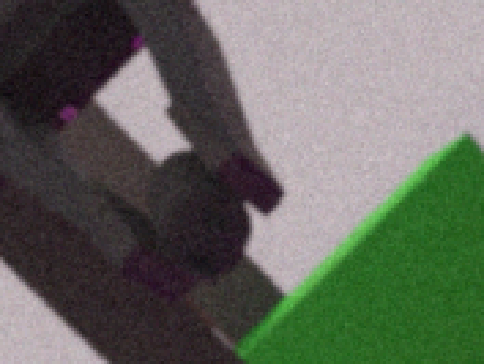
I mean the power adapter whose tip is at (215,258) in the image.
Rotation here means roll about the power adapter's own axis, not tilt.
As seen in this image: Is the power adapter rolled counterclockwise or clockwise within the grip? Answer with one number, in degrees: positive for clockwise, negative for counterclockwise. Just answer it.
-19

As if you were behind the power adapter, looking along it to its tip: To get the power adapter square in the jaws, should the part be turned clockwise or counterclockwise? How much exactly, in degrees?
19 deg counterclockwise

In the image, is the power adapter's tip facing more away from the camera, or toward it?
toward

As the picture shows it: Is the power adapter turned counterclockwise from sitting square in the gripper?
yes
